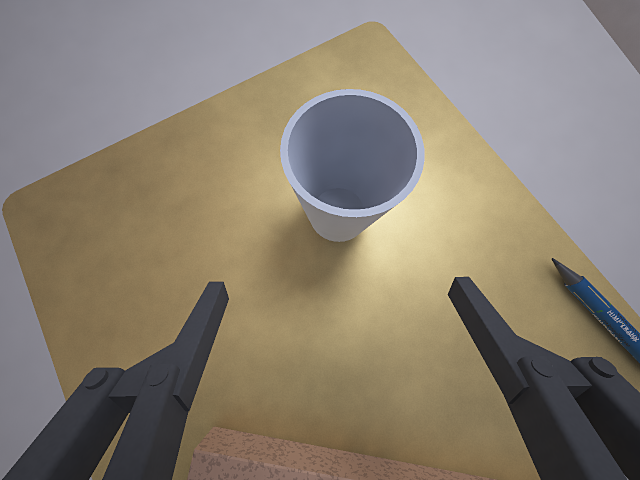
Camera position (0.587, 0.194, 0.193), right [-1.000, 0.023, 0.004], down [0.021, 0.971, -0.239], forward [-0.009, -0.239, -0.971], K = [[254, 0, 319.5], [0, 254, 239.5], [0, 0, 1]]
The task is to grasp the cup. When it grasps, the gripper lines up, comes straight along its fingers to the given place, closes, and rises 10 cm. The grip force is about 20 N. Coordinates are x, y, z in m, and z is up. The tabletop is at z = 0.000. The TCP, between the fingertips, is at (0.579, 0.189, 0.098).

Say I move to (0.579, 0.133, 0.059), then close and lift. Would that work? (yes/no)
yes

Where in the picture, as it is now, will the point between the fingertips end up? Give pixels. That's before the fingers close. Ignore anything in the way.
(329, 193)

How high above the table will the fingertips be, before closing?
0.059 m
